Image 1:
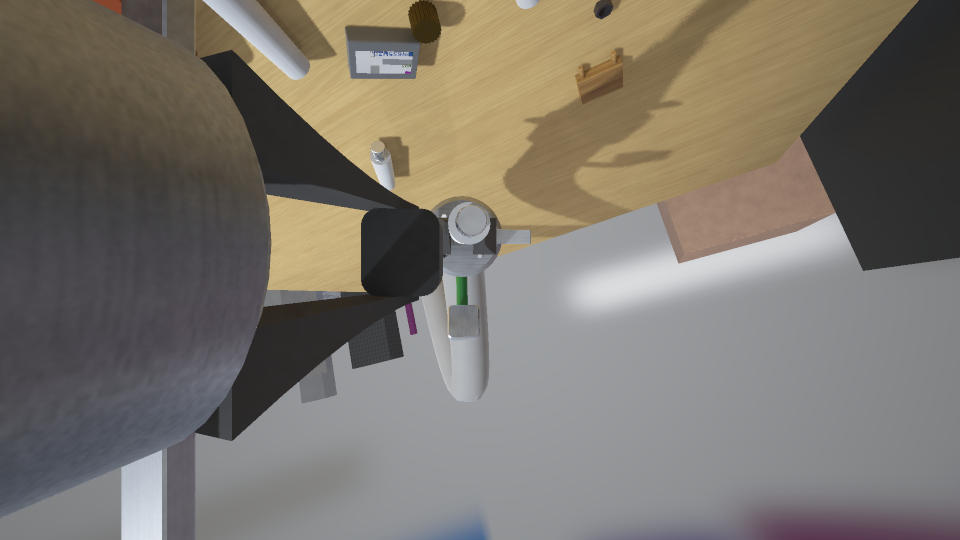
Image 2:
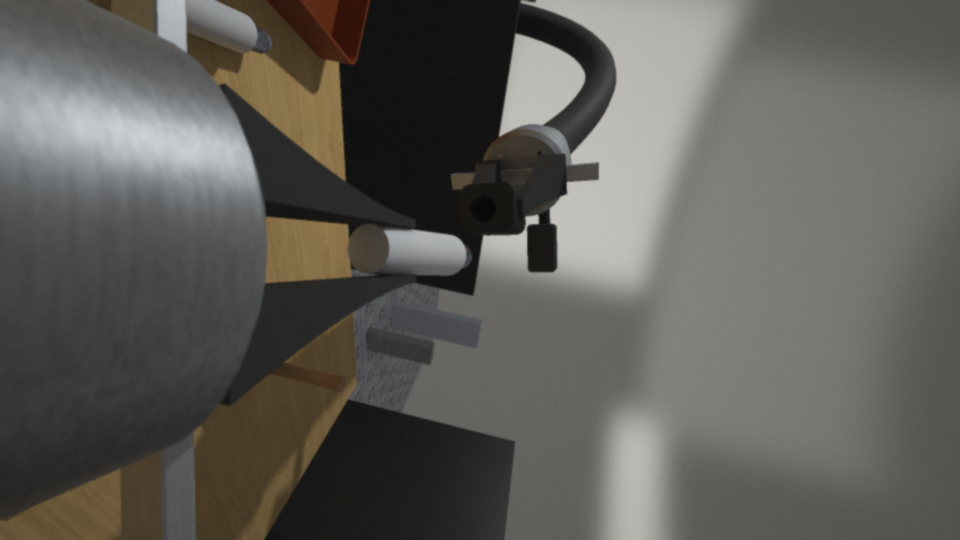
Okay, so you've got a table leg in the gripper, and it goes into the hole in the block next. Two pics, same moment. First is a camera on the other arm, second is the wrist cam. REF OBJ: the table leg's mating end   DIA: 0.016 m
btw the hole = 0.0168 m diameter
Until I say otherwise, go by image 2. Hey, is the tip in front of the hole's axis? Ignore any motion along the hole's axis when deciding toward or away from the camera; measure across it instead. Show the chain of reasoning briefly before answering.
Tip at (460, 256), hole at (483, 208)
Gap along the axis ≈ 1.4 mm
Pushed straight in, it lands at (461, 256)
Its miss has a component of 13.8 px away from the viewer
Scale that way ≈ 1.5 px/mm
Offset = 13.8 / 1.5 = 9.2 mm
Answer: no
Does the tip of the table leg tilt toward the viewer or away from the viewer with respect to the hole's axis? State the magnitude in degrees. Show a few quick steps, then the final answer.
If it were straight, the table leg would be seen about 22° from end-on
It's seen about 23° from end-on
Its tail end leans 23 - 22 = 1° away from the viewer, so its tip points toward the viewer
Answer: toward, 1 deg
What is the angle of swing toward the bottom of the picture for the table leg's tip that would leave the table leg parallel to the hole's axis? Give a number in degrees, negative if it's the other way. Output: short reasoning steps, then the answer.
Tip at (460, 256)
50 mm back along its center line: (421, 253)
If it were straight, that would be at (423, 256)
The difference has a component of 3.1 px toward the top of the picture
At about 1.99 px/mm, that's 3.1 / 1.99 = 1.6 mm
Its tail end leans asin(1.6 / 50) = 2° that way, so its tip points toward the bottom of the picture
Answer: -2
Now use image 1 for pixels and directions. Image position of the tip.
(472, 220)
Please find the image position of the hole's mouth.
(412, 249)
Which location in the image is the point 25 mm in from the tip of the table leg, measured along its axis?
(468, 224)
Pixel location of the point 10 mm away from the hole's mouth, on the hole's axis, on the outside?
(414, 249)
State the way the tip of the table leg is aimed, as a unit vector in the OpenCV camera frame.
[0.11, 0.02, -0.99]
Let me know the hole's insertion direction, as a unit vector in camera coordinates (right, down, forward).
[0.07, 0.00, -1.00]
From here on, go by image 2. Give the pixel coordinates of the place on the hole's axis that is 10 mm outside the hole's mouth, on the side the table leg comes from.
(477, 206)
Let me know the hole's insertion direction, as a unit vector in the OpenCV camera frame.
[0.31, -0.01, 0.95]
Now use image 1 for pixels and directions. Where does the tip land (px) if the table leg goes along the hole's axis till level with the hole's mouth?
(472, 220)
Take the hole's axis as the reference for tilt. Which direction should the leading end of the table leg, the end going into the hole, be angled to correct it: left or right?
left
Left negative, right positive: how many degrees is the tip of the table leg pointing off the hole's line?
2°
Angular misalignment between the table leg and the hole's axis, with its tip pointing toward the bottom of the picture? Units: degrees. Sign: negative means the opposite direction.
1
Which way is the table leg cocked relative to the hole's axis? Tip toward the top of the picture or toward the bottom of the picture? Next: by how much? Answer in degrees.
down, 1 deg
